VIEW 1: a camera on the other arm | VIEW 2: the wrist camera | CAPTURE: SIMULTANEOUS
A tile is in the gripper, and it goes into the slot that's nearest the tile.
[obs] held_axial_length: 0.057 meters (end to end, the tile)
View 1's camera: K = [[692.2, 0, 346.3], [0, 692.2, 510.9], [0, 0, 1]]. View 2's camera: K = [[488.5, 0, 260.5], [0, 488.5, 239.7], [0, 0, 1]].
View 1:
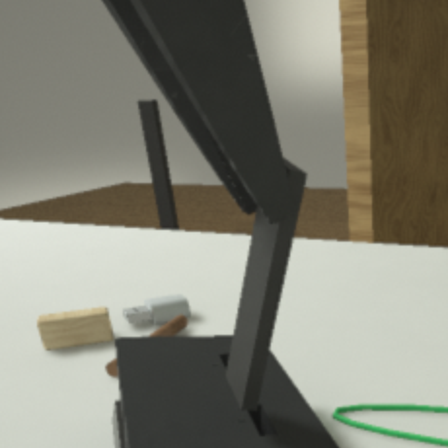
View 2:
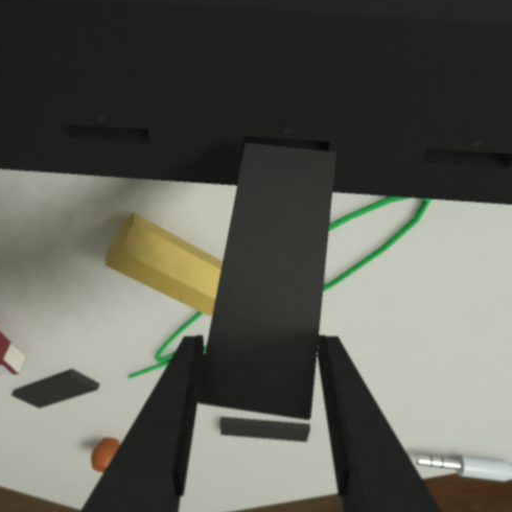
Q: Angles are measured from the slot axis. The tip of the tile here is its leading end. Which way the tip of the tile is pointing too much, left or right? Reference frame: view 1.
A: It points too much to the left.
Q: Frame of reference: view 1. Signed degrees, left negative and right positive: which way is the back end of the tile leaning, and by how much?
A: +10°
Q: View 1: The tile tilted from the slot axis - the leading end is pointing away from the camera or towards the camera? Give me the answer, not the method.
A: Away
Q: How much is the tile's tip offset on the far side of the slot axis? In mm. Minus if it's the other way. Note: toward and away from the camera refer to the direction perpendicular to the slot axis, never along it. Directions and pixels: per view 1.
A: -0.1
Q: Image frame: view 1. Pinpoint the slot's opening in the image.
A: (260, 419)
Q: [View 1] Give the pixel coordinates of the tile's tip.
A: (240, 393)
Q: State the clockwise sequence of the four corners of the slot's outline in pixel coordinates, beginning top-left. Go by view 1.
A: (243, 404), (261, 403), (278, 435), (259, 436)
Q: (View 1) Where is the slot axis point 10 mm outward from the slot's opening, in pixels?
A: (261, 384)
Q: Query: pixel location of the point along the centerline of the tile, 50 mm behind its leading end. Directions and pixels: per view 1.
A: (279, 196)
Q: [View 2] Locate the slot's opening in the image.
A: (285, 146)
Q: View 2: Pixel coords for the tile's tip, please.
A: (290, 152)
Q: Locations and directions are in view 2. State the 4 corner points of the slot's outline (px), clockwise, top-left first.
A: (242, 135), (330, 141), (328, 156), (242, 150)
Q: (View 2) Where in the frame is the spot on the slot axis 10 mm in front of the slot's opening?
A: (284, 176)
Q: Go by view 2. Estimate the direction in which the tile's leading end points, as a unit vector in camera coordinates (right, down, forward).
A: [0.14, -0.90, 0.42]
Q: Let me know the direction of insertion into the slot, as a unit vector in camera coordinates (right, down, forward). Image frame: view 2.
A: [0.07, -0.82, 0.57]
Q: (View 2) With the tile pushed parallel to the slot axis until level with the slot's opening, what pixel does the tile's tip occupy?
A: (291, 129)
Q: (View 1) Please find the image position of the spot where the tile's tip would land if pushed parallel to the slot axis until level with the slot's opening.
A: (240, 418)
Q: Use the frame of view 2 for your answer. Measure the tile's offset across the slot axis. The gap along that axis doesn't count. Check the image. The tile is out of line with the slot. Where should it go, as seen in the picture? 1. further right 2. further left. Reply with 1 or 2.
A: 2
